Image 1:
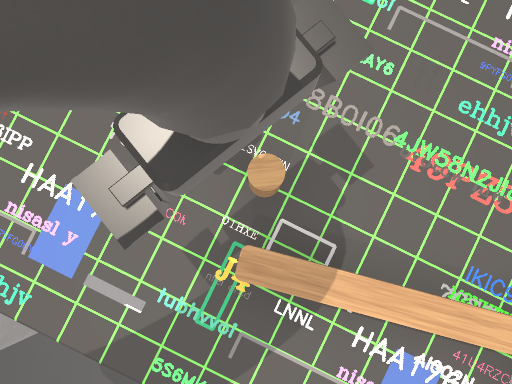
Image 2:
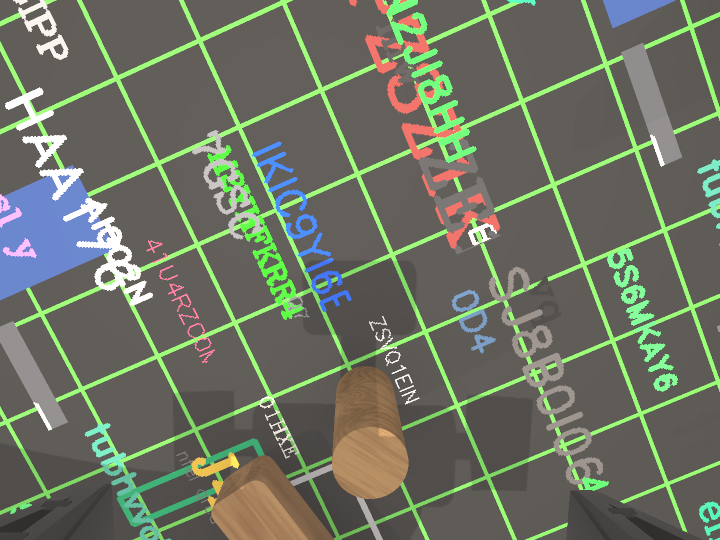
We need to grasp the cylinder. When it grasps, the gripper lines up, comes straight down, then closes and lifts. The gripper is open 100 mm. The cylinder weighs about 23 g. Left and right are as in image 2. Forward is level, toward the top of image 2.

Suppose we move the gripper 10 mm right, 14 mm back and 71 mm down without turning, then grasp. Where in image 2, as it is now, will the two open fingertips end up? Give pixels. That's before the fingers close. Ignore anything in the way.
(227, 438) and (517, 443)

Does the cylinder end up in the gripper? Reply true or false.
false
